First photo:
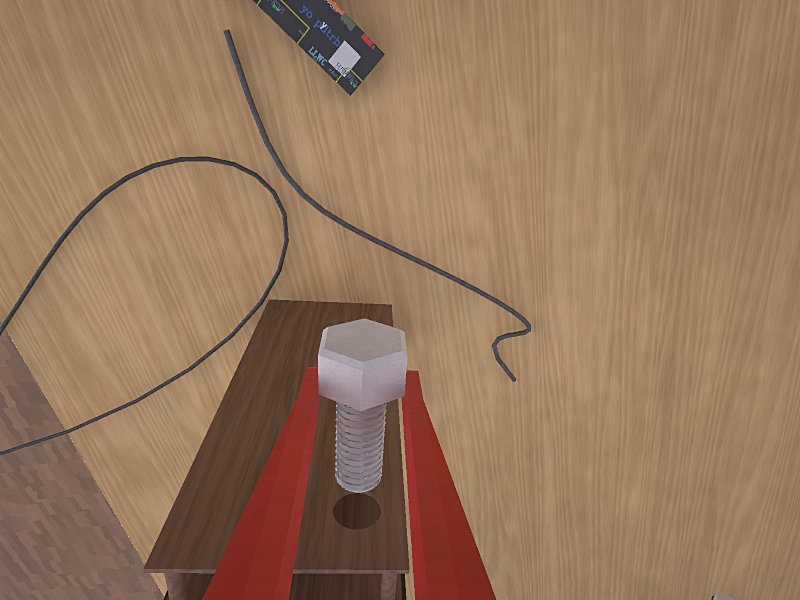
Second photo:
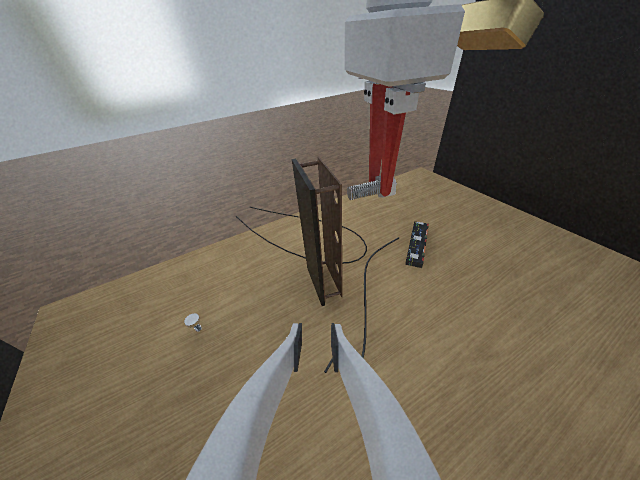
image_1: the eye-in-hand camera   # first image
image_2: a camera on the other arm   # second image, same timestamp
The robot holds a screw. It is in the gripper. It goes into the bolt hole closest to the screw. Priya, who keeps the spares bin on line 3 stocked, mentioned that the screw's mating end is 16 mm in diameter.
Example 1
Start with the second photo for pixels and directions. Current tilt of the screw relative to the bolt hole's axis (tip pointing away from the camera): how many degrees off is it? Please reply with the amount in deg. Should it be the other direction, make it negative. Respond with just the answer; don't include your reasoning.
0
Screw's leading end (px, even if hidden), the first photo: (358, 475)
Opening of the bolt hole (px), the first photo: (357, 508)
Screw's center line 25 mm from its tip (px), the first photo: (360, 416)
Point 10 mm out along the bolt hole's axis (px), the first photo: (358, 487)
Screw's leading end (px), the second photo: (349, 193)
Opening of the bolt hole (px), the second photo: (336, 196)
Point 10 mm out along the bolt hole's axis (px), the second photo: (344, 194)
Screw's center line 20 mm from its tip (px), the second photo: (365, 190)
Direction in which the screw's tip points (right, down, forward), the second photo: [-0.95, 0.25, -0.19]
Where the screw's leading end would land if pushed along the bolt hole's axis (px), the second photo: (336, 196)
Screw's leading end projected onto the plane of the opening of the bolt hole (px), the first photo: (357, 508)
